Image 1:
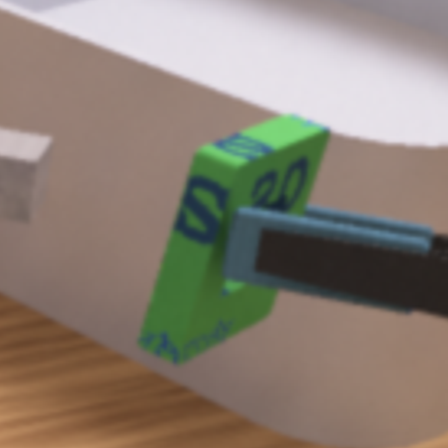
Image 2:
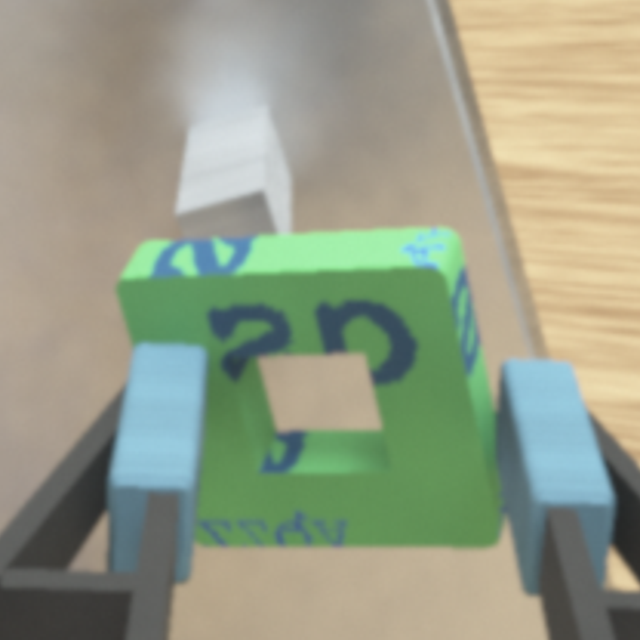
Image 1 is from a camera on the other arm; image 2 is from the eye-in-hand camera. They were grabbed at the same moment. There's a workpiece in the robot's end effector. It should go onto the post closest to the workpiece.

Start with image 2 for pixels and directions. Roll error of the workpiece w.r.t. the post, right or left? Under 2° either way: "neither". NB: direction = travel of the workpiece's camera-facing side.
Right

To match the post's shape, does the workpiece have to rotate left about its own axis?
Yes

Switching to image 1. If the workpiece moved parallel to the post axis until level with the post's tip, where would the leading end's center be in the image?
[50, 197]

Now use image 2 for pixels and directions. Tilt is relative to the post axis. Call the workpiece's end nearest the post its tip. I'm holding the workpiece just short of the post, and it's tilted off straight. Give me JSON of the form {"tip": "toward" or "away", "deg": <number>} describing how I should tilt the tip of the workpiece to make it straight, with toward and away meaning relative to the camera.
{"tip": "away", "deg": 11}

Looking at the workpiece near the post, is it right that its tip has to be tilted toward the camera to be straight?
No

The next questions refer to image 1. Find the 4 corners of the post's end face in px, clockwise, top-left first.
[52, 137], [45, 198], [29, 223], [36, 161]

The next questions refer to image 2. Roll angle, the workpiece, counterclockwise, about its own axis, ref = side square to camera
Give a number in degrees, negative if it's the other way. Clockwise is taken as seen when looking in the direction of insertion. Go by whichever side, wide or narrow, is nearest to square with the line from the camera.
30

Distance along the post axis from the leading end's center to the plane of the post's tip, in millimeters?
18 mm

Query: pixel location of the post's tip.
[233, 242]

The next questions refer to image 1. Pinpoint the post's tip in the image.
[41, 180]

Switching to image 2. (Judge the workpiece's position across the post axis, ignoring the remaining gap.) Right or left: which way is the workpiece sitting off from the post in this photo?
right

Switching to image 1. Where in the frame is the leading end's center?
[214, 227]

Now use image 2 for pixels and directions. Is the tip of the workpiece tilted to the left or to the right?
The tip is tilted to the right.

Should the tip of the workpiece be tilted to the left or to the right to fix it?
The tip should be tilted to the left.

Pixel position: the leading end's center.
[327, 373]

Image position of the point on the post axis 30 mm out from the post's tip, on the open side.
[219, 418]

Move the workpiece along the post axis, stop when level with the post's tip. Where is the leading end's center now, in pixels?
[323, 272]

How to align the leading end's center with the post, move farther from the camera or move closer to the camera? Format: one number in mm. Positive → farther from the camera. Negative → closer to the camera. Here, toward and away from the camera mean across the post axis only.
-2

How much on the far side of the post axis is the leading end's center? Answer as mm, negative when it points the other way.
2

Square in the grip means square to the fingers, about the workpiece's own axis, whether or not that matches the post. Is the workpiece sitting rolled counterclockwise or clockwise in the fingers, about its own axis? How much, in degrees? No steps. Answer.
16° counterclockwise

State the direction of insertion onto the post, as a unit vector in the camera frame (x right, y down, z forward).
[-0.04, -0.33, 0.94]

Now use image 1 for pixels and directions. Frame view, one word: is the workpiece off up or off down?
down

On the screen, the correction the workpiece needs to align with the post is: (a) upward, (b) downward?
(a) upward
